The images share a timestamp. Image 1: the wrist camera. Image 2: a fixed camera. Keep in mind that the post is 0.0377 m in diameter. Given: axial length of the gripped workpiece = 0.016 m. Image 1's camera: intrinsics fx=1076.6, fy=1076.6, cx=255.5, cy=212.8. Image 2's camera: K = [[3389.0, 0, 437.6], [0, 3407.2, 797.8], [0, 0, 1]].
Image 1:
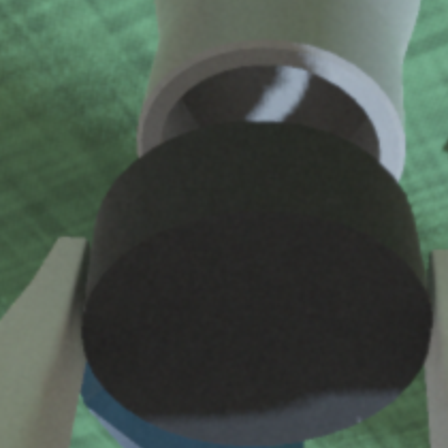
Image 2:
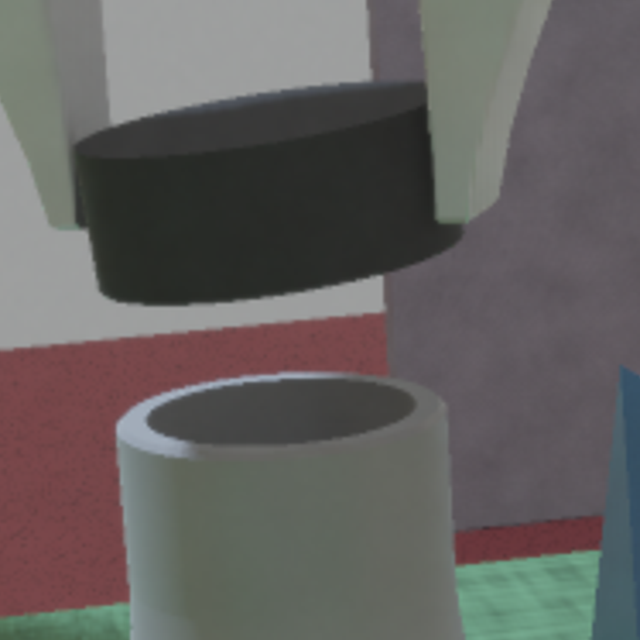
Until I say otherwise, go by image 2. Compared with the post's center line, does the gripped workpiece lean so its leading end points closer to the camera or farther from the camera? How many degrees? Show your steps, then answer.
If it were straight, the gripped workpiece would be seen about 79° from end-on
It's seen about 80° from end-on
Its rear end leans 80 - 79 = 1° farther from the camera, so its leading end points closer to the camera
Answer: 1° closer
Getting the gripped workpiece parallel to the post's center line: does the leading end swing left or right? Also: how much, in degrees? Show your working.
Leading end at x=281, y=261
10 mm back along its center line: x=267, y=172
If it were straight, that would be at x=275, y=172
The difference has a component of 8.3 px left
At about 8.99 px/mm, that's 8.3 / 8.99 = 0.9 mm
Its rear end leans asin(0.9 / 10) = 5° that way, so its leading end points right
Answer: 5° left
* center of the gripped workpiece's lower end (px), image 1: x=255, y=247
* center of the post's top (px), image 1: x=269, y=156
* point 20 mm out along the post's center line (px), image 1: x=259, y=257
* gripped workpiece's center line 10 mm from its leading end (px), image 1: x=256, y=303
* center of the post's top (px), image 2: x=281, y=410
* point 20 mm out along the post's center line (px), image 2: x=268, y=235
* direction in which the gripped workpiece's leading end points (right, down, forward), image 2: [0.15, 0.93, 0.33]
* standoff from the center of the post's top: 16.8 mm
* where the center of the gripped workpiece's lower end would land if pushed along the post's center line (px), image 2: x=291, y=407
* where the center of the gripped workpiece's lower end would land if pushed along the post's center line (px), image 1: x=264, y=164
